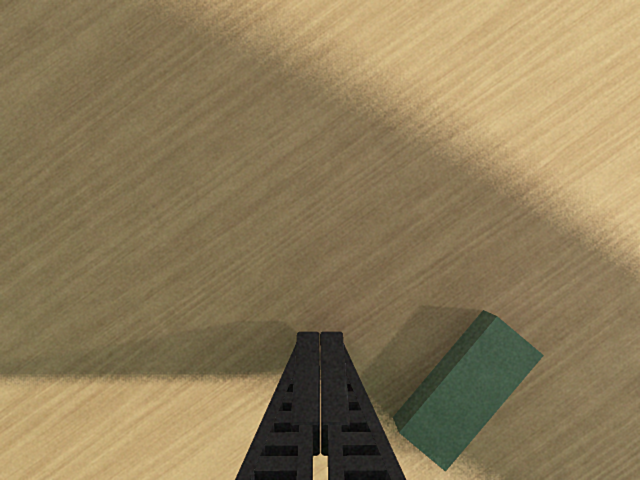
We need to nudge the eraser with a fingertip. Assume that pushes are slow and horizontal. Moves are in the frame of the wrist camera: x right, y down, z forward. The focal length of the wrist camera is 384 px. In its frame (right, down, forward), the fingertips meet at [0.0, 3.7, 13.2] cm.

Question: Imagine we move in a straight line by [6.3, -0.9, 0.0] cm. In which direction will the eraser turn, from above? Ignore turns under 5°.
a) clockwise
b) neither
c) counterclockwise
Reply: a

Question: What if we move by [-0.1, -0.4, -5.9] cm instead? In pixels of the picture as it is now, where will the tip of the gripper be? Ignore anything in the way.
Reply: [313, 413]

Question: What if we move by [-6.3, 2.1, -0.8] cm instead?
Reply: [125, 418]

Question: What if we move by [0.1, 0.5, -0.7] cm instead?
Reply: [321, 369]
